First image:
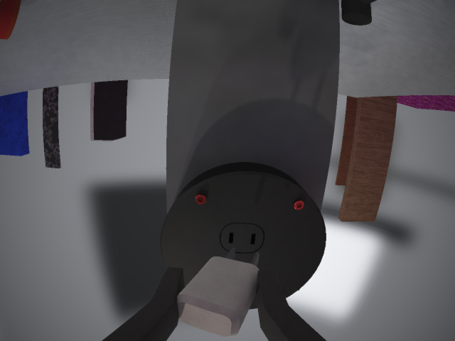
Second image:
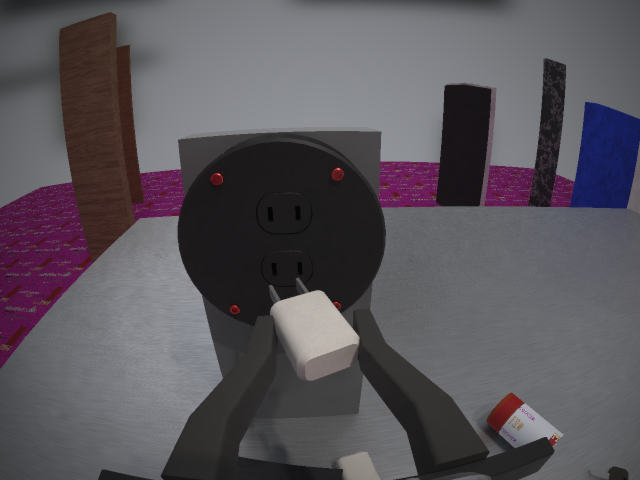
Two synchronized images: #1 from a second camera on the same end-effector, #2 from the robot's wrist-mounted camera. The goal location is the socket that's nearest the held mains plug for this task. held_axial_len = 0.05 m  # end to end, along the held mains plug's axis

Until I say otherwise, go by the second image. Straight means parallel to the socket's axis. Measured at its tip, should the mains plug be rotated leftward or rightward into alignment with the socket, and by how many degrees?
Rightward, 20°

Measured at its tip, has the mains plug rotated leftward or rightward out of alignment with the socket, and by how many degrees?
Leftward, 20°

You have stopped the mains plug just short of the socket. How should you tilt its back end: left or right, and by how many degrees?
Left, 20°

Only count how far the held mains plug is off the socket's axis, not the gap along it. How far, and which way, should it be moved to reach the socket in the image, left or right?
1.1 mm right

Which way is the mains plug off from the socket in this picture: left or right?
left
